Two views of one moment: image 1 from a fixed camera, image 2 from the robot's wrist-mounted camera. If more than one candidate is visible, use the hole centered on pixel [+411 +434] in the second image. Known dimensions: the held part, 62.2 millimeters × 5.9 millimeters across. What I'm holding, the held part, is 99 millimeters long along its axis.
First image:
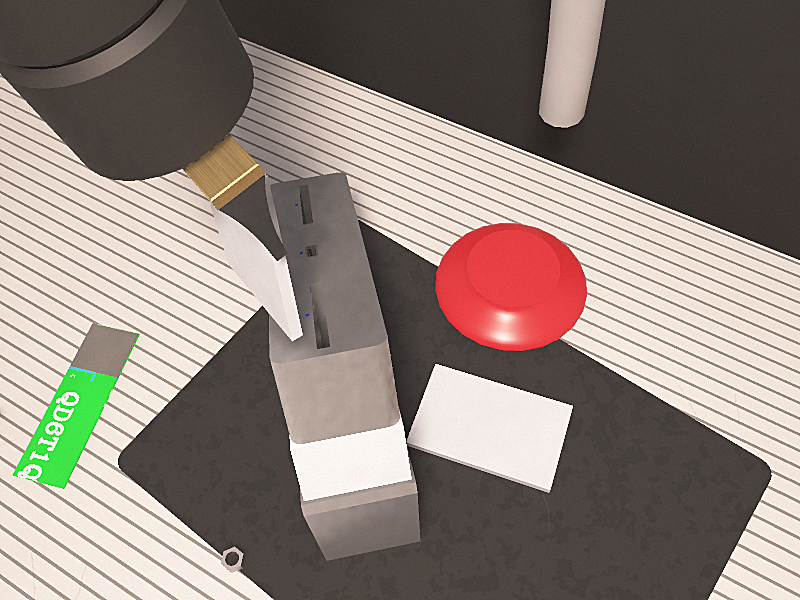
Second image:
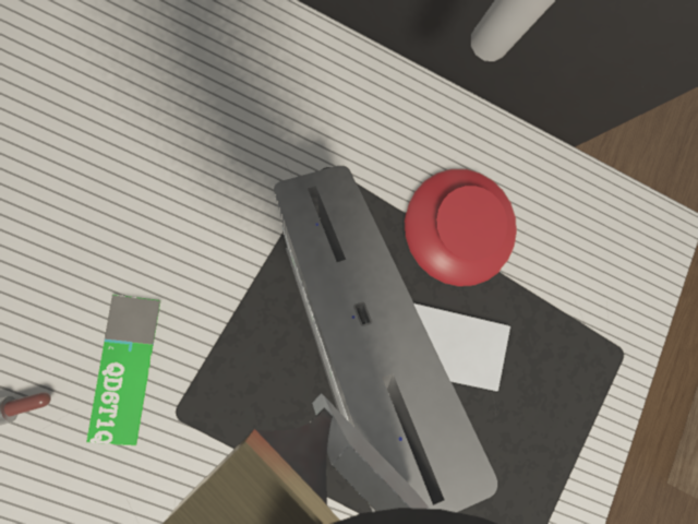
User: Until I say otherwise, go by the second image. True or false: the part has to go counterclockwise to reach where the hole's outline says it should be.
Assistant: False.
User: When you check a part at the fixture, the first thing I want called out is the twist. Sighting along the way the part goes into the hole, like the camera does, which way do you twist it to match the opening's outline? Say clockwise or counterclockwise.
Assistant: clockwise
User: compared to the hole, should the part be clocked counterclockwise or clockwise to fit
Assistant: clockwise
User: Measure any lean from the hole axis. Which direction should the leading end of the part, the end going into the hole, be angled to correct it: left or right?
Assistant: right
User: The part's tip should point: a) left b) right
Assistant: b
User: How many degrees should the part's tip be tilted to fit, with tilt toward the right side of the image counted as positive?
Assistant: 8°
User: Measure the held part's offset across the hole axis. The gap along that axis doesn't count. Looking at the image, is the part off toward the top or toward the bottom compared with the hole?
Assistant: It's off toward the bottom of the image.
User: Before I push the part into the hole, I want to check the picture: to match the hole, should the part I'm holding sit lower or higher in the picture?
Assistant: higher
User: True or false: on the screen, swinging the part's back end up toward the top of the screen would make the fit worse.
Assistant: False
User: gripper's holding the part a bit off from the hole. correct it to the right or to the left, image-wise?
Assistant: to the right
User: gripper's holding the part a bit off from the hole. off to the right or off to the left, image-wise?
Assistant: to the left
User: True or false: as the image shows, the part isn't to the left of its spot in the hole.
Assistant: False
